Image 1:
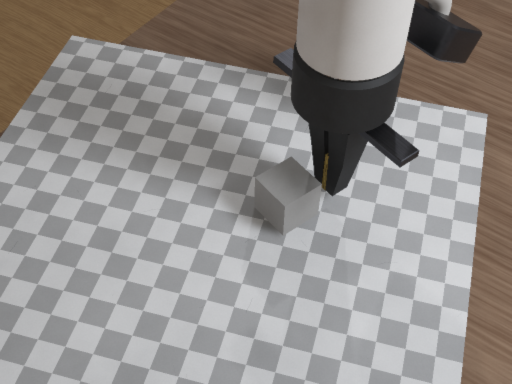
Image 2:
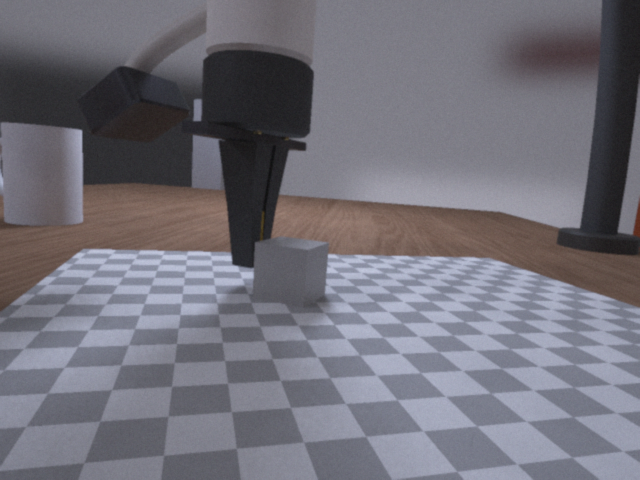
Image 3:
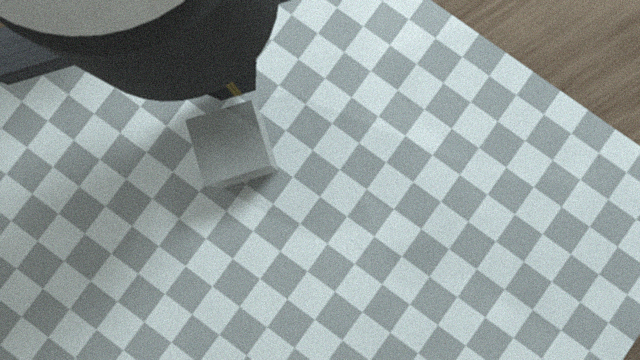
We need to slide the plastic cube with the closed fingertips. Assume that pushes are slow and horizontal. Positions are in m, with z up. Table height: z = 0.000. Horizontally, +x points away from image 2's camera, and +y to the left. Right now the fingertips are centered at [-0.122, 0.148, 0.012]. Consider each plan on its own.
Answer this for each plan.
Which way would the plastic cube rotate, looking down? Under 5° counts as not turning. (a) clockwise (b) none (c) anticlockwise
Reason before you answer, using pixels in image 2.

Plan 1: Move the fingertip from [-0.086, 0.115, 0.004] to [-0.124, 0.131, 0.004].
Center of mass: [291, 269]
Path: [305, 268] to [277, 280]
Looking along the push, its line passes 0.014 m right of the center of mass.
Pushing on the right turns it counterclockwise.
Answer: c

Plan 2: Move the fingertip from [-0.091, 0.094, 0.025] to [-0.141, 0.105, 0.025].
Center of mass: [291, 269]
Path: [338, 241] to [323, 254]
Looking along the push, its line passes 0.016 m left of the center of mass.
Pushing on the left turns it clockwise.
Answer: a
